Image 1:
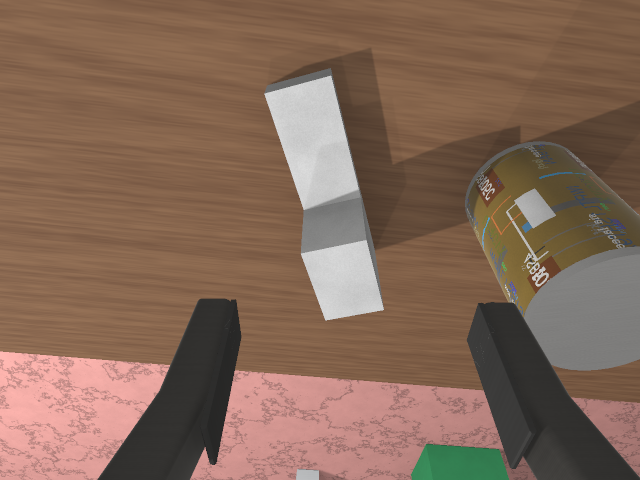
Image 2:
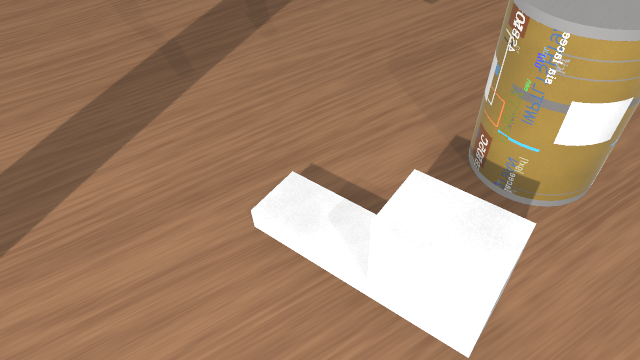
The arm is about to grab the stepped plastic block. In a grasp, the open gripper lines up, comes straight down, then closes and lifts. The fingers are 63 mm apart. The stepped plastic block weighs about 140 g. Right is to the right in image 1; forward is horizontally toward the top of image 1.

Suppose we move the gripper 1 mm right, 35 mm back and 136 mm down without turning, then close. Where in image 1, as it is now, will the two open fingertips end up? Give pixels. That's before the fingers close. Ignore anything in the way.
(284, 185) and (395, 186)

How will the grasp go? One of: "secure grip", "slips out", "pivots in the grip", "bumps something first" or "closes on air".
closes on air

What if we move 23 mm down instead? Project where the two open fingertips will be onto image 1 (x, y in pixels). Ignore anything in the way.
(250, 263) and (451, 266)

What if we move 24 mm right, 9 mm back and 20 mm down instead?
(327, 290) and (524, 293)

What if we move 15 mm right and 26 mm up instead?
(287, 404) and (570, 408)

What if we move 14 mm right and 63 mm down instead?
(300, 198) and (462, 200)

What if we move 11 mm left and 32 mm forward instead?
(173, 217) and (451, 221)

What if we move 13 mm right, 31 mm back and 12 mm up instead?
(290, 423) and (508, 426)

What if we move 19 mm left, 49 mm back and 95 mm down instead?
(242, 248) and (364, 250)

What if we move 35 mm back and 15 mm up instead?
(244, 442) and (461, 445)
